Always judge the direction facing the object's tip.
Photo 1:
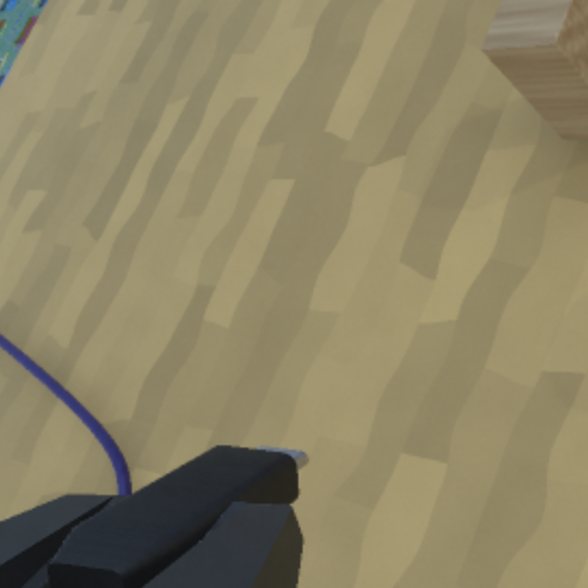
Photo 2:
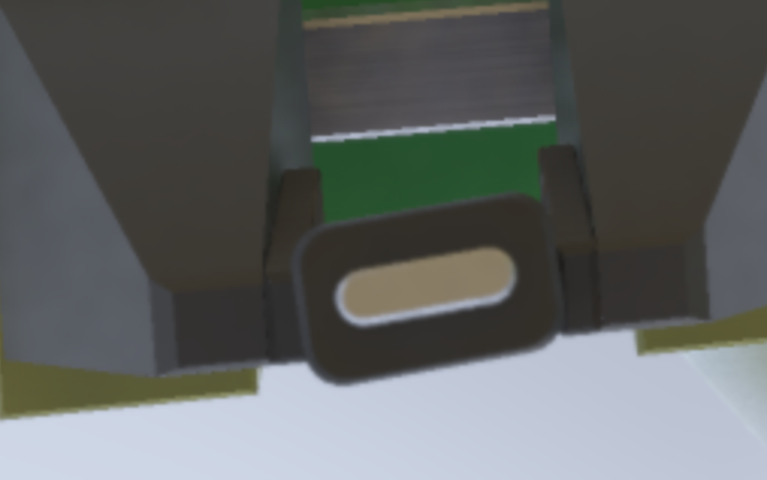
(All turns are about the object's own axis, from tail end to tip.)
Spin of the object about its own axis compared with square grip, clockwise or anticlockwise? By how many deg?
Anticlockwise, 5 degrees
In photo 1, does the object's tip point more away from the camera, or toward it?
Away
